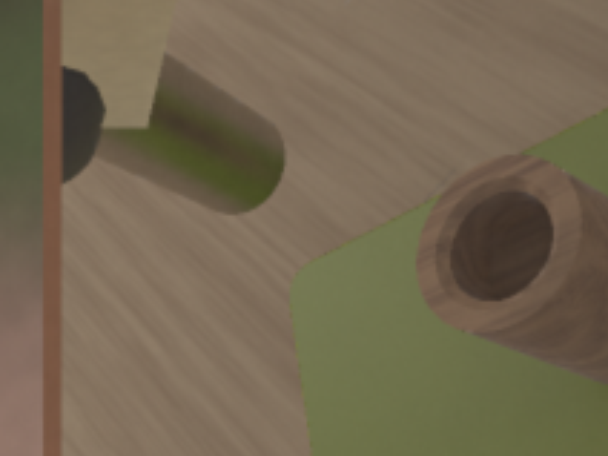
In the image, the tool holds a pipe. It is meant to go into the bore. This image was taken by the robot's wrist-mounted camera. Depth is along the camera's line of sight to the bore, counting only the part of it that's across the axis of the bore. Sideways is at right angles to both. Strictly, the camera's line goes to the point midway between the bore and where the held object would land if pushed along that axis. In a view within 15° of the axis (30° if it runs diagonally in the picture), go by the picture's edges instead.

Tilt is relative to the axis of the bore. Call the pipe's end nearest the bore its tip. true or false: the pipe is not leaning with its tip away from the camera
false
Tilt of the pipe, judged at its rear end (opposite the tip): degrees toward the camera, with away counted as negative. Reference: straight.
20°
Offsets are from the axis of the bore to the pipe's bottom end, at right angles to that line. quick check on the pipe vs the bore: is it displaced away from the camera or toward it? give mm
away from the camera, 26 mm
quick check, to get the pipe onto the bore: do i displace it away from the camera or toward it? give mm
toward the camera, 26 mm
